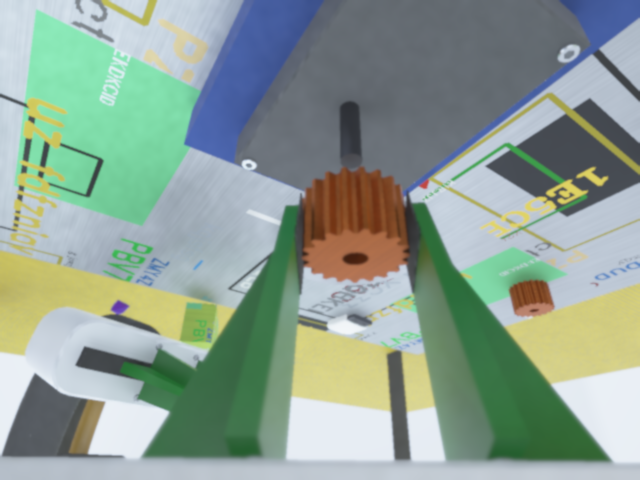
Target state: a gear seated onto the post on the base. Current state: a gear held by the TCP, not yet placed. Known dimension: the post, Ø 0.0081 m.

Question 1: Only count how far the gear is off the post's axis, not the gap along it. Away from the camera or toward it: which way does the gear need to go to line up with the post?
toward
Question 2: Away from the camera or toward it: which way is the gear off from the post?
away
